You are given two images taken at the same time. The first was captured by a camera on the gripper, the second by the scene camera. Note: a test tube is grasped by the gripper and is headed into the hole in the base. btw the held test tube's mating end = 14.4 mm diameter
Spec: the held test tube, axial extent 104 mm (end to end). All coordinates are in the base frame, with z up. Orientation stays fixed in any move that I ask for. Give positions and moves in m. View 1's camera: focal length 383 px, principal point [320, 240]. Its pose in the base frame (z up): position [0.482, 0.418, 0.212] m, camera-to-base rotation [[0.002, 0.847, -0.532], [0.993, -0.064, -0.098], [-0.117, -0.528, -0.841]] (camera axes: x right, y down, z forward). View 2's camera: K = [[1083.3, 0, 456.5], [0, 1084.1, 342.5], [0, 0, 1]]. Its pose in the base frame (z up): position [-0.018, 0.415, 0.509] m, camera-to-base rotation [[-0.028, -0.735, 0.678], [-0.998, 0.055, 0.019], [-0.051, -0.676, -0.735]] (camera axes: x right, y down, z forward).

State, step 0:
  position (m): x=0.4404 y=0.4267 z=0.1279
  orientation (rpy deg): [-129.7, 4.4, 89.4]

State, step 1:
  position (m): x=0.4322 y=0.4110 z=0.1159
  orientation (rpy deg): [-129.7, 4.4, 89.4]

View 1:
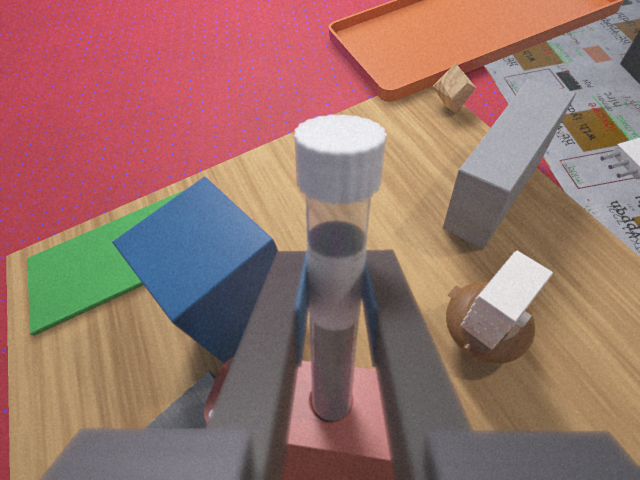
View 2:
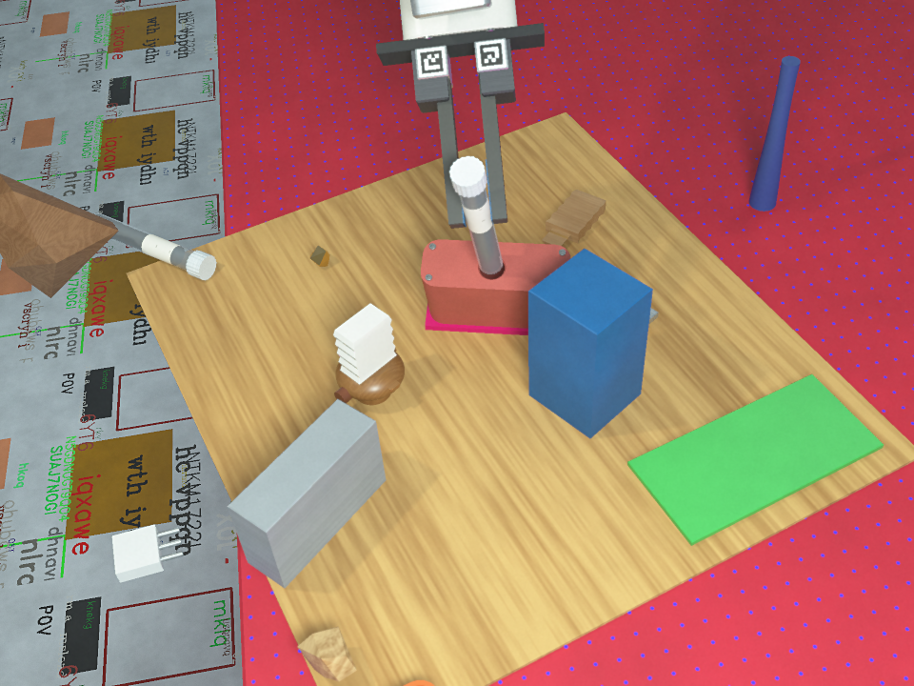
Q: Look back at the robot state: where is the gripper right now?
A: x=0.4322 y=0.4110 z=0.1159
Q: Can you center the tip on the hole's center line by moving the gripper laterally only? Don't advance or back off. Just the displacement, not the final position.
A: x=-0.0016 y=-0.0003 z=-0.0005
